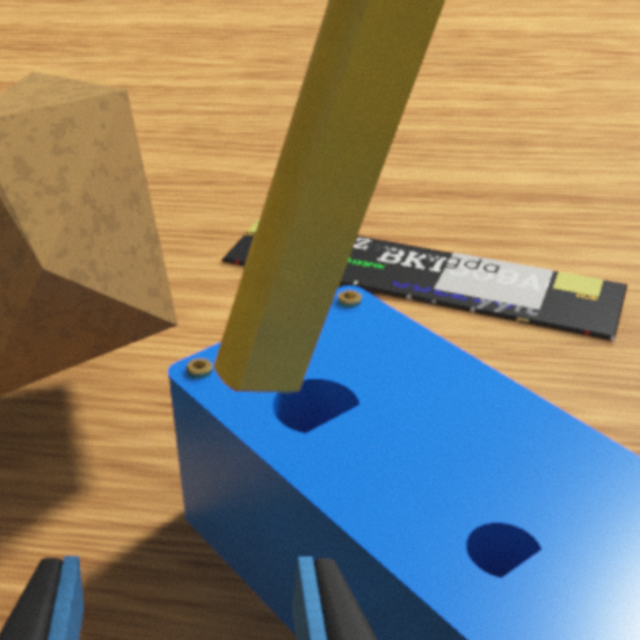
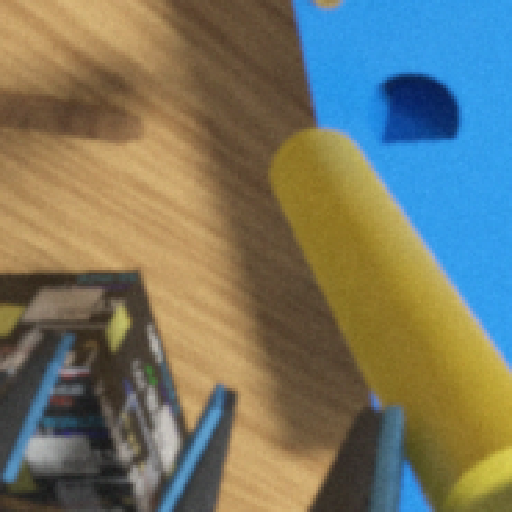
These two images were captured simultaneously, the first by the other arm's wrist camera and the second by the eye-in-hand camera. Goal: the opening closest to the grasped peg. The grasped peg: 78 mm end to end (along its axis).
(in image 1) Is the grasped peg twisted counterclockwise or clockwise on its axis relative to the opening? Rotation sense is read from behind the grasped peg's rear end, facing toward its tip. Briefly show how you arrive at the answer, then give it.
Across its tip, its midline runs from (222, 381) to (285, 383)
Matched to the opening, that would run from (225, 384) to (282, 380)
So it's rolled about 8° clockwise
Final answer: Clockwise
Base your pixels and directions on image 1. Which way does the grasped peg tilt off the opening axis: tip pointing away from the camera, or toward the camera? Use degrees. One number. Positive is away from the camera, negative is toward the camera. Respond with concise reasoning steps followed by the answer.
If it were straight, the grasped peg would be seen about 52° from end-on
It's seen about 66° from end-on
Its rear end leans 66 - 52 = 14° away from the camera, so its tip points toward the camera
Final answer: -14
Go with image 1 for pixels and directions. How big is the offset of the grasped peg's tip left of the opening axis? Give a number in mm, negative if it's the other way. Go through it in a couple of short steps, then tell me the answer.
Tip at (254, 382), opening at (316, 405)
Gap along the axis ≈ 13.6 mm
Pushed straight in, it lands at (256, 443)
Its miss has a component of 59.1 px left
Scale that way ≈ 5.58 px/mm
Offset = 59.1 / 5.58 = 10.6 mm
Final answer: 10.6
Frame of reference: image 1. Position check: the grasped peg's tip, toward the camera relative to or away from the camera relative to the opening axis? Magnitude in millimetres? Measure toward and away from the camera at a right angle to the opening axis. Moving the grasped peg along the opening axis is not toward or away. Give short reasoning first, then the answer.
Image 1: tip at (254, 382), opening at (316, 405)
Image 2: tip at (316, 168), opening at (414, 116)
Let g be the gap along the axis, d the offset away from image 1's camera, and s the offset to the right in image 1
s ≈ -10.6 mm
In image 1 it looks 3.5 mm out along the axis: 0.77 g + 0.64 d + 0.03 s = 3.5
In image 2 it looks 10.8 mm out along the axis: 0.43 g - 0.83 d + 0.36 s = 10.8
Solving: g = 13.7 mm, d = -10.5 mm
Final answer: Toward, 10.5 mm
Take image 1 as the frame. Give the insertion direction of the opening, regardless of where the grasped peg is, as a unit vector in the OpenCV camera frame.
[0.05, 0.74, 0.67]
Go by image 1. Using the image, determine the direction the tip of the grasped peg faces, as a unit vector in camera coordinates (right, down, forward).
[-0.28, 0.84, 0.47]
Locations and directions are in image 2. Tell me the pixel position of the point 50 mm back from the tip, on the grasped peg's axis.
(420, 348)
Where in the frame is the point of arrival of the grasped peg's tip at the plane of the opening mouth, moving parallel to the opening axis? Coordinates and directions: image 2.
(328, 130)
